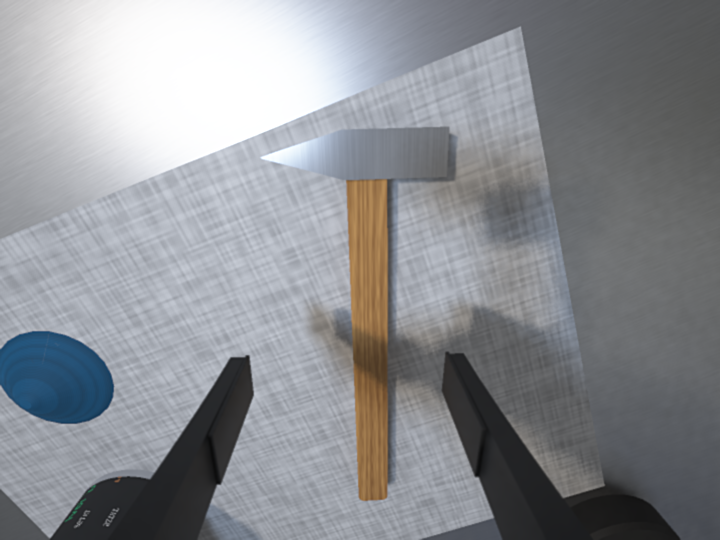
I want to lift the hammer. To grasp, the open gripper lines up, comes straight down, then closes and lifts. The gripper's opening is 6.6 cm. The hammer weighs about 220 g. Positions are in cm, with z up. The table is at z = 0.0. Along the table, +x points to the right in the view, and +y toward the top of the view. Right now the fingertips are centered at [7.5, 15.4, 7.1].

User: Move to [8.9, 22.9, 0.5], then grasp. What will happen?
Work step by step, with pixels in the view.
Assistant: Open fingertips: [303, 141] and [449, 142]
Their height above the table: 0.5 cm
Way in: a finger hits the hammer at [299, 161].
Answer: A finger hits the hammer on the way in.

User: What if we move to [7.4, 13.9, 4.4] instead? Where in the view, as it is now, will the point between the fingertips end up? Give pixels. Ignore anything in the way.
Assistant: [345, 363]

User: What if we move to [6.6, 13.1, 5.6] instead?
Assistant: [326, 397]
